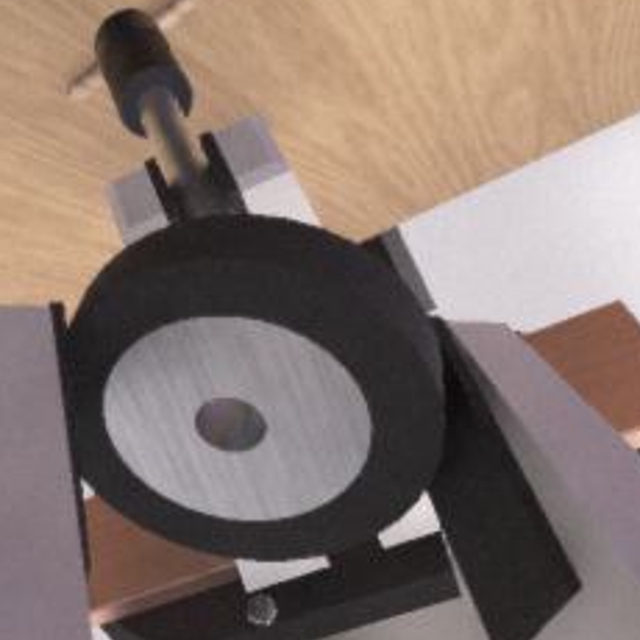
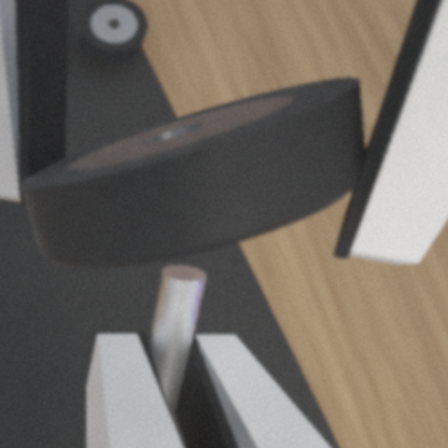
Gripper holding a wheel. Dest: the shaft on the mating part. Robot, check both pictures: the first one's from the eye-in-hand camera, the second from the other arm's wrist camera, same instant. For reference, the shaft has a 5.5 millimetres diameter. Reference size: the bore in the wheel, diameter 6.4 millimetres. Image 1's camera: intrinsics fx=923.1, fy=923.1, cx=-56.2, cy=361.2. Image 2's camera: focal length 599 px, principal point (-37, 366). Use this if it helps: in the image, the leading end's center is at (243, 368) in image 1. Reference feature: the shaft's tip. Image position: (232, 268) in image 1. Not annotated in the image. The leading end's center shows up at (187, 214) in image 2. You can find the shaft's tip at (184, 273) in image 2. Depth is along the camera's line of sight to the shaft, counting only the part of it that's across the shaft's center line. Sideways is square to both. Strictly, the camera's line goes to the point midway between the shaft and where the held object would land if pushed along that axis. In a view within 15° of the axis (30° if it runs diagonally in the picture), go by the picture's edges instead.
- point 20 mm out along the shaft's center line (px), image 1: (286, 385)
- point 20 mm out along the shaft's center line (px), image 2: (217, 109)
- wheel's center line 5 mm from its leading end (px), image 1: (236, 398)
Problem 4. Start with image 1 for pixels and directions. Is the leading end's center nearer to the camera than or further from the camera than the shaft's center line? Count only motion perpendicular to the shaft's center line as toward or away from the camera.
further
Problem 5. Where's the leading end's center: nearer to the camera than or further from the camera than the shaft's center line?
further
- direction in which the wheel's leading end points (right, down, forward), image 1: [0.37, -0.57, 0.74]
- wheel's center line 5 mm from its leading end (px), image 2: (179, 171)
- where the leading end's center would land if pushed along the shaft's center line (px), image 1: (221, 316)
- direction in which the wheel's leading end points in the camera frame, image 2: [0.32, 0.88, 0.35]
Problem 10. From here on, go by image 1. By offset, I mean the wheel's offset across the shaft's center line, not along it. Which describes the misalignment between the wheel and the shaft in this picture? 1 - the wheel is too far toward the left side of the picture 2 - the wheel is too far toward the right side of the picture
1
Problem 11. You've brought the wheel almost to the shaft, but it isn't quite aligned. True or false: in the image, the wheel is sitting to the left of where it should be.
True
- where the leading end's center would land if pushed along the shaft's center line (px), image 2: (172, 288)
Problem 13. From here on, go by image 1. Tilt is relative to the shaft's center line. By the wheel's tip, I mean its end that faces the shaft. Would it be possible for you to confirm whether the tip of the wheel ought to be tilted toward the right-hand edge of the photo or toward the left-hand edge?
It ought to be tilted toward the left-hand edge.
